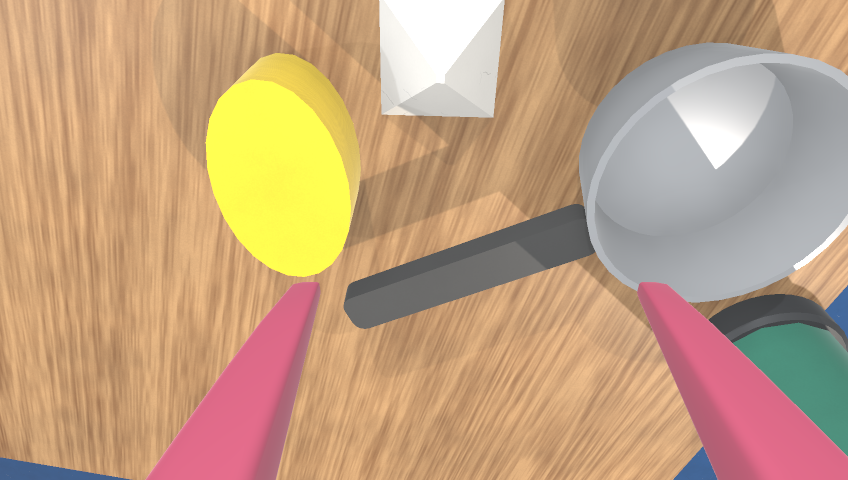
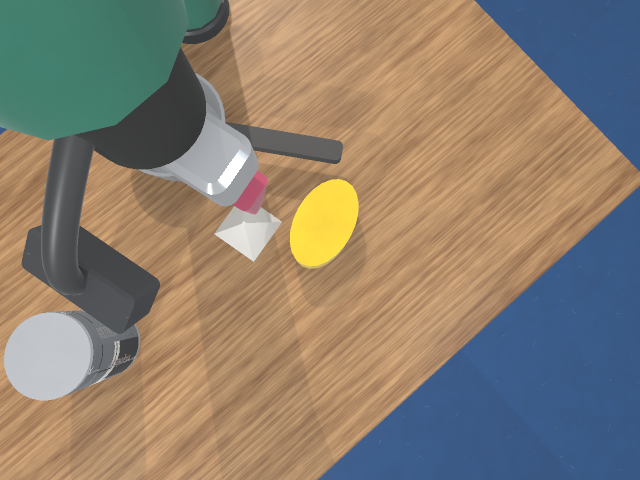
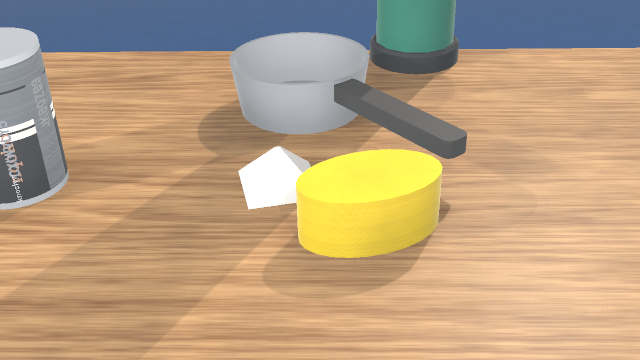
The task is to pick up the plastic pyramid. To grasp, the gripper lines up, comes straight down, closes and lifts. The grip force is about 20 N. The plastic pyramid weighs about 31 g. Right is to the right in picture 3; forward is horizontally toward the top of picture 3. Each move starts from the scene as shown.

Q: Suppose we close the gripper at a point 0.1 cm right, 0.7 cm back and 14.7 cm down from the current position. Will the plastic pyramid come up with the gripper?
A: No

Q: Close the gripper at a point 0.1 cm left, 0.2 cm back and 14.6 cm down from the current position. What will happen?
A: It slips out of the fingers as they lift.

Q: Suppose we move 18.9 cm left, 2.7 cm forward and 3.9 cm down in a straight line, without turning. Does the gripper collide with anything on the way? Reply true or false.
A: false

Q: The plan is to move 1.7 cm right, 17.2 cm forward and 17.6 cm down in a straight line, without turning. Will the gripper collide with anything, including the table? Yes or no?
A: Yes

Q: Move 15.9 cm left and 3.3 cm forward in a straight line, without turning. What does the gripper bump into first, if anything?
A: Nothing
